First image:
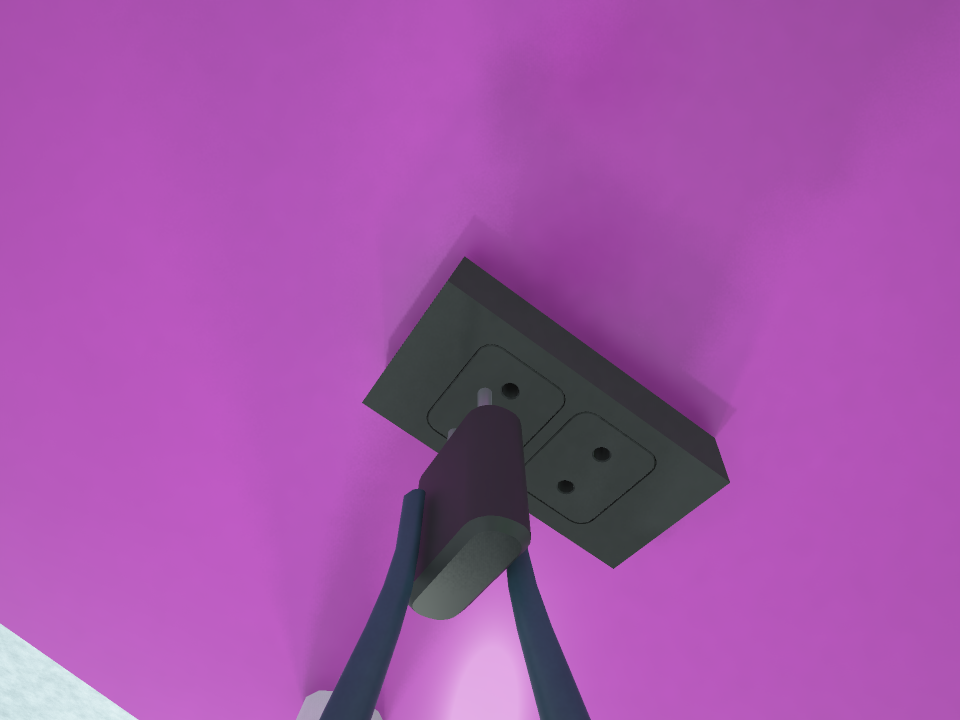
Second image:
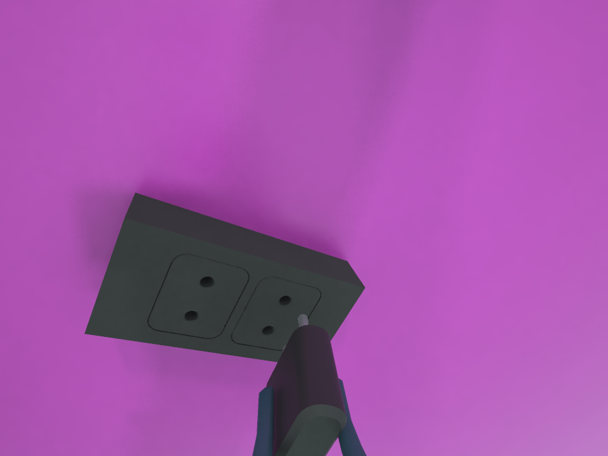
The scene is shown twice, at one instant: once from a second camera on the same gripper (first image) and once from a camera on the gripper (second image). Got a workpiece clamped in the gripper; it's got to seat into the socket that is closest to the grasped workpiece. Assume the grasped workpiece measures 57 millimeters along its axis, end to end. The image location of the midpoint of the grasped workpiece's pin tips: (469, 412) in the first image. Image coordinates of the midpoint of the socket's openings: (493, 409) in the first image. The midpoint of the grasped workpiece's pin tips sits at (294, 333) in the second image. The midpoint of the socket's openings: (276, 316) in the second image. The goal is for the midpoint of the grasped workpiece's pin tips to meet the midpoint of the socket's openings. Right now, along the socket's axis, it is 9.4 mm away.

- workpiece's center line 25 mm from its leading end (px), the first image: (467, 472)
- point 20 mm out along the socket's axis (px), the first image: (483, 446)
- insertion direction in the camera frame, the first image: [0.17, -0.46, 0.87]
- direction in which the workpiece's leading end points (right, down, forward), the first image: [0.00, -0.56, 0.83]
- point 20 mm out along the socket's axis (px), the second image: (285, 348)
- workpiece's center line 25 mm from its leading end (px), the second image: (297, 375)
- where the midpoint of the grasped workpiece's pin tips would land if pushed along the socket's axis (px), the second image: (290, 319)
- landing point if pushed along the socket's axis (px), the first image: (475, 397)
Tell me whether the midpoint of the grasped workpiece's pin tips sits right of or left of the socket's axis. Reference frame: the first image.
left
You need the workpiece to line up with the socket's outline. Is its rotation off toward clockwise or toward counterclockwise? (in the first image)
It's off toward counterclockwise.
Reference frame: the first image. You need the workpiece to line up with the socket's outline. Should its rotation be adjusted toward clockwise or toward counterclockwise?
It should be adjusted toward clockwise.
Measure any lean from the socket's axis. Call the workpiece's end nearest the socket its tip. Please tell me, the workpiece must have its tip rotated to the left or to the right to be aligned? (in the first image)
To the right.
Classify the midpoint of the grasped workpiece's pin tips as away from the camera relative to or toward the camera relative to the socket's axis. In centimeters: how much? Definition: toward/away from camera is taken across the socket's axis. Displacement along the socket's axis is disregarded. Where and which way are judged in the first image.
toward, 0.26 cm
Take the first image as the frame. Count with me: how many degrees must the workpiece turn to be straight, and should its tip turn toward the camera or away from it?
4.1 degrees, away from the camera.
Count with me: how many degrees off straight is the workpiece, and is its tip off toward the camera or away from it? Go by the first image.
4.1 degrees, toward the camera.
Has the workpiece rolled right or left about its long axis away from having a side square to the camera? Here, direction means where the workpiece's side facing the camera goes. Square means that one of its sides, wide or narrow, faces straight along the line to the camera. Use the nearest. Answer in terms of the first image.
right
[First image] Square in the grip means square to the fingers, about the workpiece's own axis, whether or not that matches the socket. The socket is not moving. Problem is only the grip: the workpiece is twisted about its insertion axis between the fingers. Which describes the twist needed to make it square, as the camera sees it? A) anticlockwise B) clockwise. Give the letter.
A
